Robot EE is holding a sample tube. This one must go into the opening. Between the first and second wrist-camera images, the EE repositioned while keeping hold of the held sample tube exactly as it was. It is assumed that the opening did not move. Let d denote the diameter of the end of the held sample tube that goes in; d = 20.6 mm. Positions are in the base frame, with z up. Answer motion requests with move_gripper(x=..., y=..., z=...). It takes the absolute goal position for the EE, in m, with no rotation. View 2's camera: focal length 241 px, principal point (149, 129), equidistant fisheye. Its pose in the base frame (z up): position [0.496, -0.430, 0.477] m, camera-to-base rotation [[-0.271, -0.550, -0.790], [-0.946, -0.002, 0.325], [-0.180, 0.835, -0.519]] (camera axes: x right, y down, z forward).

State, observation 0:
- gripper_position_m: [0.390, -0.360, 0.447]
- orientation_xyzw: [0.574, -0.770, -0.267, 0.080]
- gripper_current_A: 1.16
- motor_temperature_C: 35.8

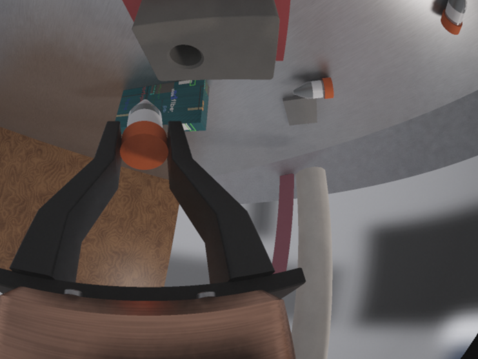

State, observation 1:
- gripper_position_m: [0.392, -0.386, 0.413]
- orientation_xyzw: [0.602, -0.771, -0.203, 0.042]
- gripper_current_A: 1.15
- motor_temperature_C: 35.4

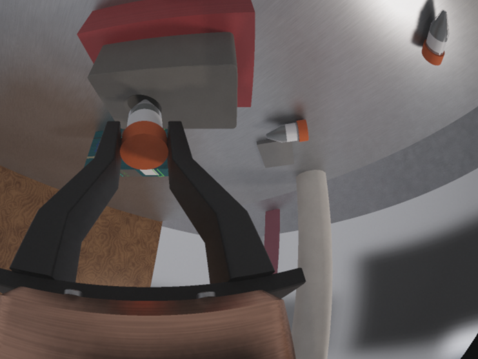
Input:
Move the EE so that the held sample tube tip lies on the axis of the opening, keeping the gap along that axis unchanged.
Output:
move_gripper(x=0.386, y=-0.382, z=0.413)
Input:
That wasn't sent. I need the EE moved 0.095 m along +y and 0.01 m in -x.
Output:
move_gripper(x=0.382, y=-0.291, z=0.413)
